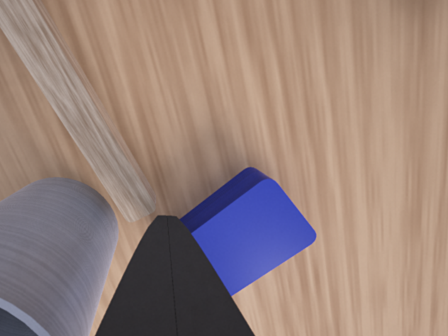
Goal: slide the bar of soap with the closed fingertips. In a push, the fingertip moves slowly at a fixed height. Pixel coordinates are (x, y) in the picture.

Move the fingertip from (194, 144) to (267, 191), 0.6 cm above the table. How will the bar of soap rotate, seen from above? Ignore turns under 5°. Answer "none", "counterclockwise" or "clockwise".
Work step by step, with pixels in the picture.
In the picture, it goes mostly right.
The center of mass is at (231, 237). Projected to the push's height, it's at (227, 231).
The push's line passes above the center of mass.
Pushing right, above the center of mass, turns it clockwise.
Answer: clockwise
